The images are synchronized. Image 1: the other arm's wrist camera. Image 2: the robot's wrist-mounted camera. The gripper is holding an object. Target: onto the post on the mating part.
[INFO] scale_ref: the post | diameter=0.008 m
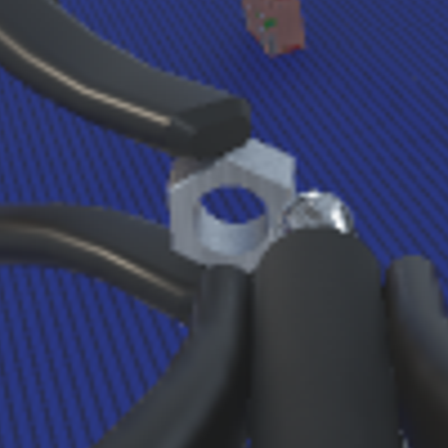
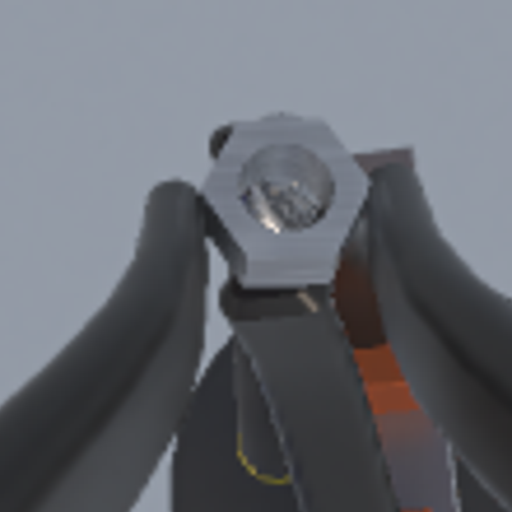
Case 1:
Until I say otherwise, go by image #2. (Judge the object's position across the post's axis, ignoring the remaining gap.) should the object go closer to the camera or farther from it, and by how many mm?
farther from the camera, 8.6 mm
